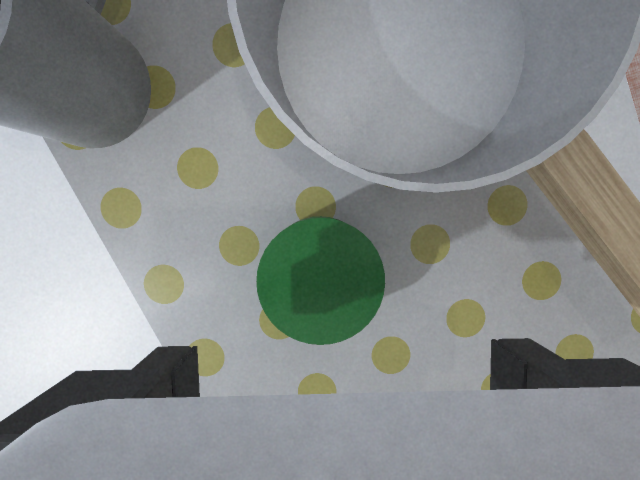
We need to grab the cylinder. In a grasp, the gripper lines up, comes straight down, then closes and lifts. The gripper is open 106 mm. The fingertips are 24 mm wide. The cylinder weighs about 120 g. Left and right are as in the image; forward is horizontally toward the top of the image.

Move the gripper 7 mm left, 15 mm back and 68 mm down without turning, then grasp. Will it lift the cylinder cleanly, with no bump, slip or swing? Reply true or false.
false

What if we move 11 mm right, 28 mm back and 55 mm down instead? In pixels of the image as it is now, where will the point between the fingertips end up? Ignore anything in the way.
(357, 376)
